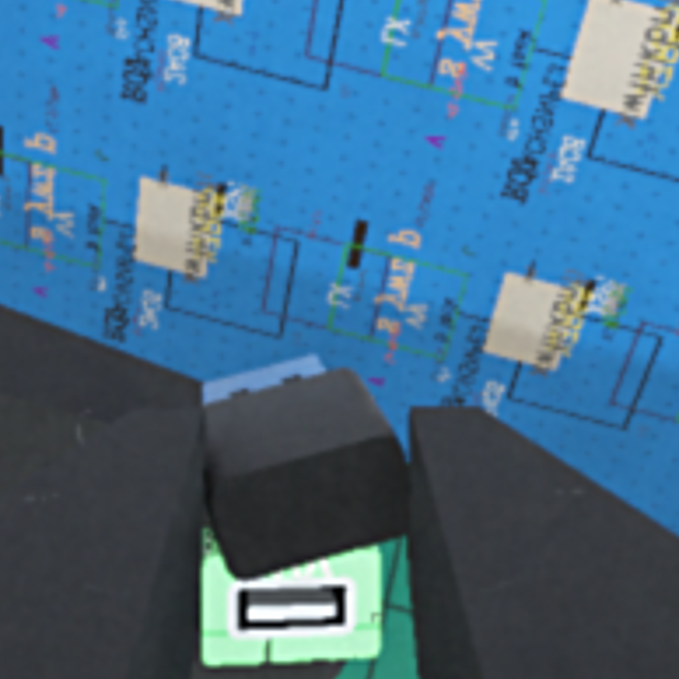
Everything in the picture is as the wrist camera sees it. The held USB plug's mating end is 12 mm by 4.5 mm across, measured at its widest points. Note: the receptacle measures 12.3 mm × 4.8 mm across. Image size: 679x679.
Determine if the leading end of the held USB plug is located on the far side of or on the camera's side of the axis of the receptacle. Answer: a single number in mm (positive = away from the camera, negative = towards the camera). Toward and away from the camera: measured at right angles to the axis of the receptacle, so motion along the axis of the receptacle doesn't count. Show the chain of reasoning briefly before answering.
Leading end at (262, 389), receptacle at (291, 607)
Gap along the axis ≈ 16.4 mm
Pushed straight in, it lands at (258, 342)
Its miss has a component of 267.7 px towards the camera
Scale that way ≈ 8.9 px/mm
Offset = 267.7 / 8.9 = 30.1 mm
=> -30.1

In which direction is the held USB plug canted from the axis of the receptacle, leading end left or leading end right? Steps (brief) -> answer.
Leading end at (262, 389)
30 mm back along its center line: (313, 503)
If it were straight, that would be at (272, 505)
The difference has a component of 40.5 px right
At about 12.1 px/mm, that's 40.5 / 12.1 = 3.3 mm
Its rear end leans asin(3.3 / 30) = 6° that way, so its leading end points left
=> Left

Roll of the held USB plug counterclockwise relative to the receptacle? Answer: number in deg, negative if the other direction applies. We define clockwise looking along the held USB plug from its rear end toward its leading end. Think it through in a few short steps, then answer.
Across its leading end, its midline runs from (203, 405) to (320, 374)
Matched to the receptacle, that would run from (202, 393) to (321, 386)
So it's rolled about 12° counterclockwise
=> 12

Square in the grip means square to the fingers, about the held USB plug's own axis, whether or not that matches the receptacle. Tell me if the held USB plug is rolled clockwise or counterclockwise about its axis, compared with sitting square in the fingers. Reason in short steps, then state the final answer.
Across its leading end, its midline runs from (203, 405) to (320, 374)
Square in the fingers, that would run from (202, 393) to (321, 386)
So it's rolled about 12° counterclockwise
=> Counterclockwise
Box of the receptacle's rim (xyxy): [236, 584, 347, 631]
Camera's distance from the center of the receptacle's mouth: 20.5 cm
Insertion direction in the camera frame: [-0.12, -0.04, 0.99]
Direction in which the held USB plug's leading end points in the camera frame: [-0.23, -0.04, 0.97]
